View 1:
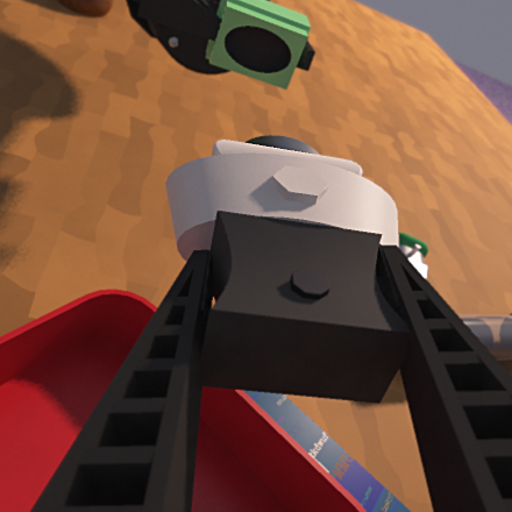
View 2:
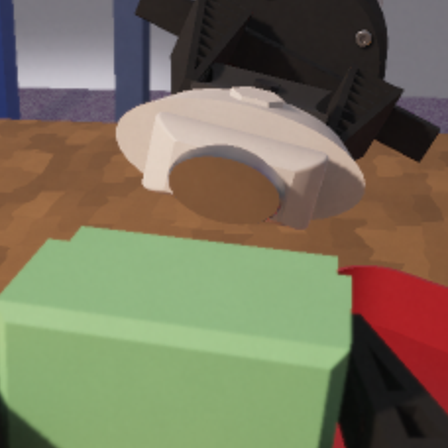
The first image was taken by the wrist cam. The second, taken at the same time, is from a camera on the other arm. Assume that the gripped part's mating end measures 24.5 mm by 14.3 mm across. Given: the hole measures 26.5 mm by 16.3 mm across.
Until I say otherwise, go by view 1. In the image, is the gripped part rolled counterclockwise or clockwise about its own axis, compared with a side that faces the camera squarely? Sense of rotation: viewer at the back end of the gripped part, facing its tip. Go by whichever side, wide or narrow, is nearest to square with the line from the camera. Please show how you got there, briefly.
Across its tip, its midline runs from (239, 151) to (318, 164)
Square to the camera, that would run from (238, 163) to (320, 153)
So it's rolled about 18° clockwise
So: Clockwise
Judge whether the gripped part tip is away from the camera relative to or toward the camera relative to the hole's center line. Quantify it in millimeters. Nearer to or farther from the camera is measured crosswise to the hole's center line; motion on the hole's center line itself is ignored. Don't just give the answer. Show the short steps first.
View 1: tip at (279, 158), hole at (258, 50)
View 2: tip at (223, 190), hole at (200, 319)
Let g be the gap along the axis, d the offset away from view 1's camera, and s the offset to the right in view 1
s ≈ 2.9 mm
In view 1 it looks 28.9 mm out along the axis: 0.3 g + 0.95 d - 0.02 s = 28.9
In view 2 it looks 26.3 mm out along the axis: 0.47 g - 0.86 d + 0.19 s = 26.3
Solving: g = 70.1 mm, d = 8.4 mm
So: 8.4 mm away
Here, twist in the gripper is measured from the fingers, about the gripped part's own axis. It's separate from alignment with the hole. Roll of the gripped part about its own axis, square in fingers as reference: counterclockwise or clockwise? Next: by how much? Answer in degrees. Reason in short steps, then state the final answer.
Across its tip, its midline runs from (239, 151) to (318, 164)
Square in the fingers, that would run from (238, 159) to (320, 156)
So it's rolled about 13° clockwise
So: 13 deg clockwise
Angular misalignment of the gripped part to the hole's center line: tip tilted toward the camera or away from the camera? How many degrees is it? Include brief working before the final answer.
Tip at (279, 158)
50 mm back along its center line: (293, 277)
If it were straight, that would be at (294, 278)
The difference has a component of 0.7 px toward the camera
At about 3.67 px/mm, that's 0.7 / 3.67 = 0.2 mm
Its back end leans asin(0.2 / 50) = 0° that way
So: 0 deg
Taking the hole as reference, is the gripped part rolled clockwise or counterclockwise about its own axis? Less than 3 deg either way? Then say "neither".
Counterclockwise
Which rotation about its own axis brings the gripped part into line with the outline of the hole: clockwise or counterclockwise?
Clockwise
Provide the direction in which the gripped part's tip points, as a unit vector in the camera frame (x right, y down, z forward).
[-0.03, -0.60, 0.80]
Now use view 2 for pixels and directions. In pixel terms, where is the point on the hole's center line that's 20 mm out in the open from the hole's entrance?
(221, 260)
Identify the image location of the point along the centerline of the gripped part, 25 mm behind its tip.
(239, 157)
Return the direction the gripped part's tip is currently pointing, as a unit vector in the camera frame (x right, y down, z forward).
[-0.24, 0.44, -0.86]
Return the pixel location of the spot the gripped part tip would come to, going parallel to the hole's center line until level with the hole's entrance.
(150, 353)
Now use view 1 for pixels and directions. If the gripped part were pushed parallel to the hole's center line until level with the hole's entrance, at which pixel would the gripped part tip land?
(268, 70)
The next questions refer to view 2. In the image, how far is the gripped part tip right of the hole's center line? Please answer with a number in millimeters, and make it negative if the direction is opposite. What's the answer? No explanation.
-4.3
